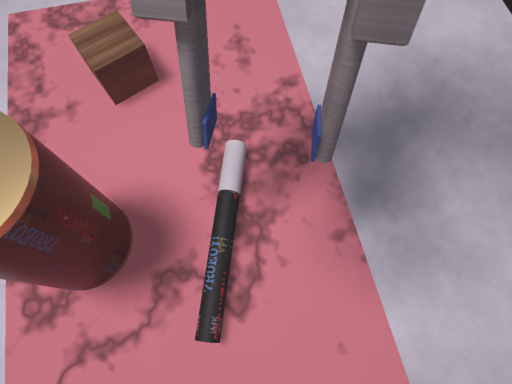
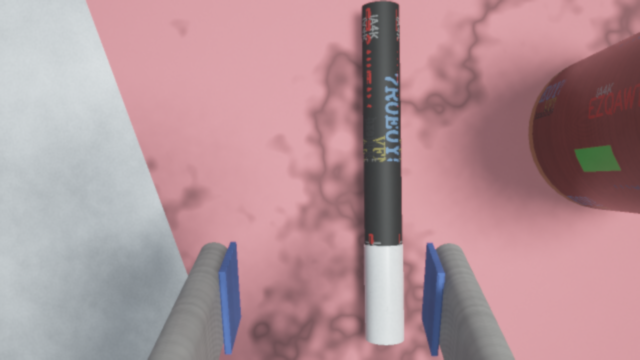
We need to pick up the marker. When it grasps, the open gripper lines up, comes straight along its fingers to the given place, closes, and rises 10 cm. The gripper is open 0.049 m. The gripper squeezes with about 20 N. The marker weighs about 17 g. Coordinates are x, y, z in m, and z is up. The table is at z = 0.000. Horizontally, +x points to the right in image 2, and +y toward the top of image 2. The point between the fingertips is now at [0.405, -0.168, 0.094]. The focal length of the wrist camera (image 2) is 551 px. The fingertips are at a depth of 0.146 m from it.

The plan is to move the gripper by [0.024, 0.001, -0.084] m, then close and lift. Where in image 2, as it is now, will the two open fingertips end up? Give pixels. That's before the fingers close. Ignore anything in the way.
[329, 241] and [447, 241]

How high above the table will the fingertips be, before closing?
0.010 m

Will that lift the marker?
Yes.

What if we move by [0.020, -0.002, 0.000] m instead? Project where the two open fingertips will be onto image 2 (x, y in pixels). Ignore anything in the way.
[313, 286] and [498, 287]

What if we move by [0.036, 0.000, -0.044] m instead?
[365, 257] and [507, 258]

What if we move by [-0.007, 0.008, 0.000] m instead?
[213, 250] and [397, 251]

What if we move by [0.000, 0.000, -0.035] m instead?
[256, 260] and [405, 261]

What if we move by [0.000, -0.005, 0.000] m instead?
[239, 297] and [423, 298]

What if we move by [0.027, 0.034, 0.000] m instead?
[340, 153] and [526, 153]
